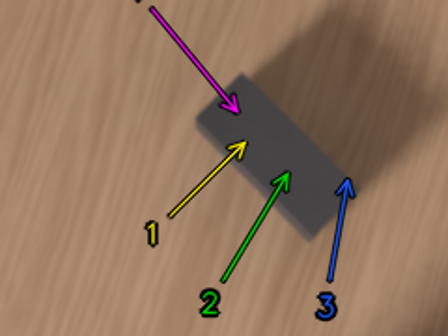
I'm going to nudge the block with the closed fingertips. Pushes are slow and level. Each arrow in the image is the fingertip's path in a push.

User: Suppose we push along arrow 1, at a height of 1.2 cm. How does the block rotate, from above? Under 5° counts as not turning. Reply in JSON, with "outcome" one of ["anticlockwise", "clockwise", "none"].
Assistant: {"outcome": "clockwise"}
